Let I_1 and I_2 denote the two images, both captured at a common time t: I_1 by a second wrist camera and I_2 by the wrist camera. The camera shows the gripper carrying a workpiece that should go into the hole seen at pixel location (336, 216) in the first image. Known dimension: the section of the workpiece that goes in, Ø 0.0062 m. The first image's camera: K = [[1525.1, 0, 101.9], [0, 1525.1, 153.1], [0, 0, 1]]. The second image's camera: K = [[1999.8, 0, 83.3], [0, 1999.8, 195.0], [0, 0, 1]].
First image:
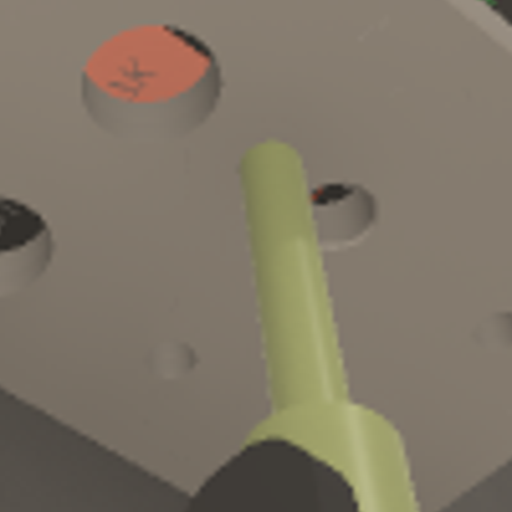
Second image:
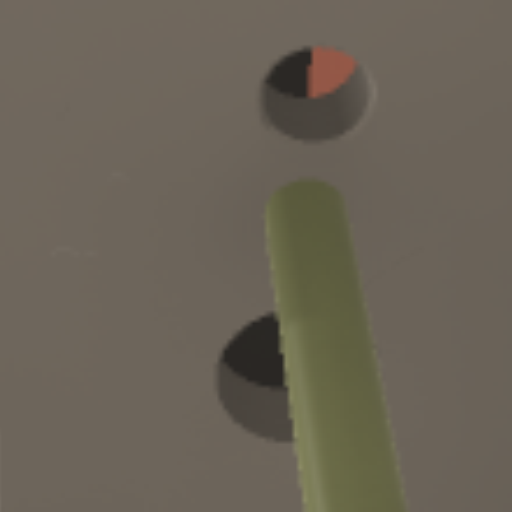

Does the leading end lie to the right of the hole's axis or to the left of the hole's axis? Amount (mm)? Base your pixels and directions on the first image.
5.1 mm left
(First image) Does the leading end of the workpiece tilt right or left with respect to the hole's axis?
right
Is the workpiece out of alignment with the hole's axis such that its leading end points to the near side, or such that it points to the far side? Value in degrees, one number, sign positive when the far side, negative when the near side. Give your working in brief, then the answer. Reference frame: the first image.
If it were straight, the workpiece would be seen about 37° from end-on
It's seen about 35° from end-on
Its tail end leans 37 - 35 = 2° to the near side, so its leading end points to the far side
Final answer: 2
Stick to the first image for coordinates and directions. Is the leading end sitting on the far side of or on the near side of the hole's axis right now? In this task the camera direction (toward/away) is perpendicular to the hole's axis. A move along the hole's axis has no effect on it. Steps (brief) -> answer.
The first image: leading end at [270, 168], hole at [336, 216]
The second image: leading end at [305, 214], hole at [316, 98]
Let g be the gap along the axis, d the offset away from the first image's camera, and s the offset to the right in the first image
s ≈ -5.1 mm
In the first image it looks -6.2 mm out along the axis: 0.64 g + 0.77 d + 0.02 s = -6.2
In the second image it looks 8.2 mm out along the axis: 0.49 g - 0.59 d - 0.64 s = 8.2
Solving: g = 0.3 mm, d = -8.1 mm
Final answer: near side
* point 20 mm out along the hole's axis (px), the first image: [374, 354]
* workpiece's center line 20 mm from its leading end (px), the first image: [293, 299]
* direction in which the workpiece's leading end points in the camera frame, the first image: [0.00, -0.56, 0.83]
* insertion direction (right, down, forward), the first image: [-0.04, -0.58, 0.81]
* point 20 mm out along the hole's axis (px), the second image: [348, 249]
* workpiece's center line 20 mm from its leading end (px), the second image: [335, 386]
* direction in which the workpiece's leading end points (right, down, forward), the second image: [0.00, -0.56, 0.83]
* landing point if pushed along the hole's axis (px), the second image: [305, 211]
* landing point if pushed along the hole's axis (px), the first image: [270, 166]
